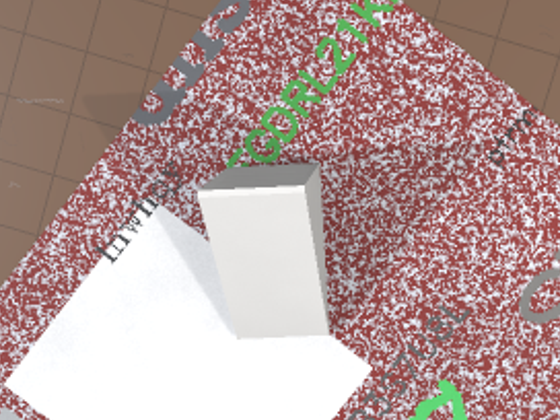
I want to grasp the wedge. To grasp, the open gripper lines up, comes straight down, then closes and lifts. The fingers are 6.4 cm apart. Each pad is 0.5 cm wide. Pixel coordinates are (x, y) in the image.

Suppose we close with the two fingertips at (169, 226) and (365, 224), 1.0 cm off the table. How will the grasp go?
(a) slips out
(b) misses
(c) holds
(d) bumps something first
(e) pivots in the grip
c
